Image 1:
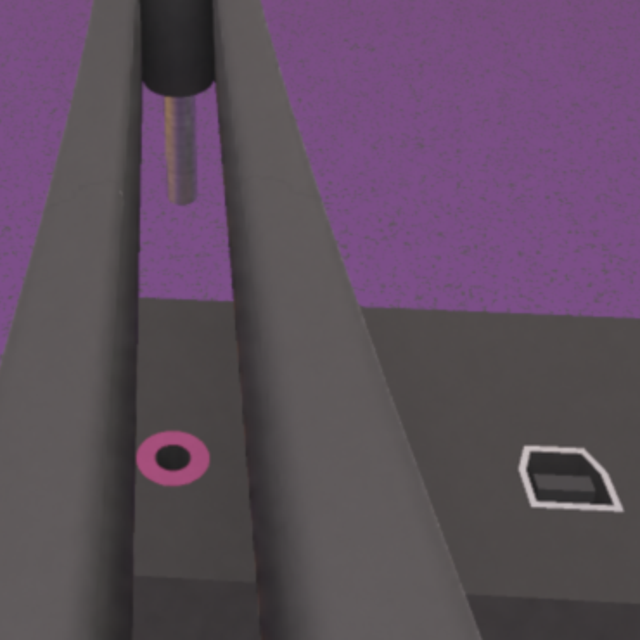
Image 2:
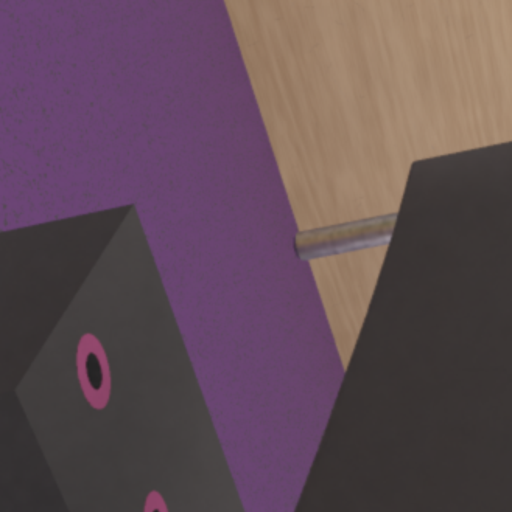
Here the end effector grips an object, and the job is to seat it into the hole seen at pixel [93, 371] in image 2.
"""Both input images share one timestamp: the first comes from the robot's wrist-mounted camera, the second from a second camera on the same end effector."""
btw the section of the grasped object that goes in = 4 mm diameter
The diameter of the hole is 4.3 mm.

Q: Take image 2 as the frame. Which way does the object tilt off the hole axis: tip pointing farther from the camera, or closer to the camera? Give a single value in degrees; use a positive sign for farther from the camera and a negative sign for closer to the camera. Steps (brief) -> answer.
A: If it were straight, the object would be seen about 80° from end-on
It's seen about 74° from end-on
Its back end leans 80 - 74 = 6° closer to the camera, so its tip points farther from the camera
So: 6

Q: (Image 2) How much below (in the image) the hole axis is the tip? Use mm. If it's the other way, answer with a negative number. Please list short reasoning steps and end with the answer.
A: Tip at (296, 247), hole at (93, 371)
Gap along the axis ≈ 21.4 mm
Pushed straight in, it lands at (139, 281)
Its miss has a component of 77.8 px up in the image
Scale that way ≈ 8.14 px/mm
Offset = 77.8 / 8.14 = 9.6 mm
So: -9.6

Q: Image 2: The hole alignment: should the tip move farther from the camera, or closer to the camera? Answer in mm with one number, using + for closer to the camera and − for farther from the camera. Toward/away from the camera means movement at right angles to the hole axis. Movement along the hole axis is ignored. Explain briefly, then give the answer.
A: Image 2: tip at (296, 247), hole at (93, 371)
Image 1: tip at (182, 199), hole at (172, 457)
Let g be the gap along the axis, d the offset away from image 2's camera, and s the offset downward in image 2
s ≈ -9.6 mm
In image 2 it looks 27.3 mm out along the axis: 0.93 g + 0.37 d + 0.02 s = 27.3
In image 1 it looks 1.0 mm across the axis (right is positive): 0.47 d + 0.88 s = 1.0
Solving: g = 21.6 mm, d = 20.1 mm
So: 20.1
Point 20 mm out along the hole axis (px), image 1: (174, 314)
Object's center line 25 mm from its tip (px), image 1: (177, 28)
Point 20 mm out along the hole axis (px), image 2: (269, 332)
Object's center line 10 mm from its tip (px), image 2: (368, 232)
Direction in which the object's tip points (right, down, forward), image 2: [-0.98, 0.20, 0.09]
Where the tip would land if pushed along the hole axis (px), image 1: (181, 336)

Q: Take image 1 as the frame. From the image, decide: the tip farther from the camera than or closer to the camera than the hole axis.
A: Farther

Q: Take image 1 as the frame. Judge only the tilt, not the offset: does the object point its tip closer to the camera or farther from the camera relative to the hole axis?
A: Farther

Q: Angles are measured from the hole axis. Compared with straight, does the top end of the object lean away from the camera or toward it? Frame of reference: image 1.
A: toward
